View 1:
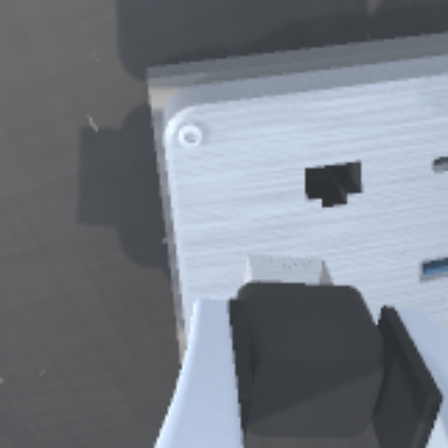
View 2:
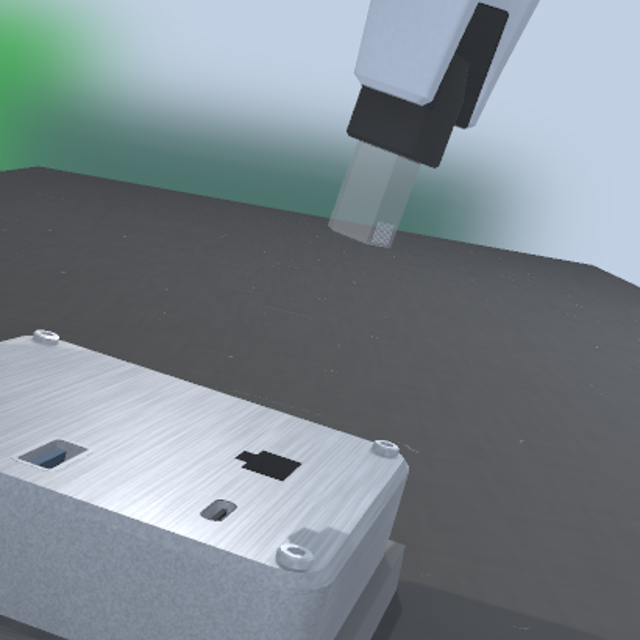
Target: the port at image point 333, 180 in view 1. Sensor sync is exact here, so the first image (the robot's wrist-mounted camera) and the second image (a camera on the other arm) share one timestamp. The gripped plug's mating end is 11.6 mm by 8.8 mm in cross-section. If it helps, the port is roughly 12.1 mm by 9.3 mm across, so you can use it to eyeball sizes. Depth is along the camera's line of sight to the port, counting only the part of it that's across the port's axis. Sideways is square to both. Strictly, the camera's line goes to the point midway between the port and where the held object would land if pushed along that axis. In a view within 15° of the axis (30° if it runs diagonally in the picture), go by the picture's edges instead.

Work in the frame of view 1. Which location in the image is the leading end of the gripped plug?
(282, 275)

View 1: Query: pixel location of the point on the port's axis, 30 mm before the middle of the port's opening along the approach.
(376, 245)

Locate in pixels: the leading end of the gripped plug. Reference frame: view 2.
(361, 239)

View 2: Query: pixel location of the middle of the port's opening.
(272, 465)

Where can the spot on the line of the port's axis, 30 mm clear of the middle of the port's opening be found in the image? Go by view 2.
(319, 286)

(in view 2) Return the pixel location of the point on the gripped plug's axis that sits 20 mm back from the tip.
(403, 122)

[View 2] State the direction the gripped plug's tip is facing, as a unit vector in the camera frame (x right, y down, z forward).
[-0.34, 0.91, 0.23]

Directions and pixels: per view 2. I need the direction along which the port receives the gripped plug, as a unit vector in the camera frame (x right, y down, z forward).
[-0.26, 0.93, 0.27]

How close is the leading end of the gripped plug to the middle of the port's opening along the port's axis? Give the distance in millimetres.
37.1 mm

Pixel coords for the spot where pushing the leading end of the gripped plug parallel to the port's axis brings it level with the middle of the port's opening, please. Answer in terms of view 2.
(305, 444)

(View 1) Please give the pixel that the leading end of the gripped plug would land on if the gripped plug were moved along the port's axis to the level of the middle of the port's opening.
(252, 186)

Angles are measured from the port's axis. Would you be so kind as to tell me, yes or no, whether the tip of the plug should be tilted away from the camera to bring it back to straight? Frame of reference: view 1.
No

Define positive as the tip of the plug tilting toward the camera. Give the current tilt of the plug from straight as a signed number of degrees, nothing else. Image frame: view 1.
-5

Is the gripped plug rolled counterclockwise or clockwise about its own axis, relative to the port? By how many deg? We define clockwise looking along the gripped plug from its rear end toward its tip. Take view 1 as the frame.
Clockwise, 11°

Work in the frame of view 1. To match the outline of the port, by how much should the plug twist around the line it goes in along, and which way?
Anticlockwise, 11°.

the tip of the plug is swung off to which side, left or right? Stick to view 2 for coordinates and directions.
left

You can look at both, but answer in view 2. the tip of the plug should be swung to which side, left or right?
right
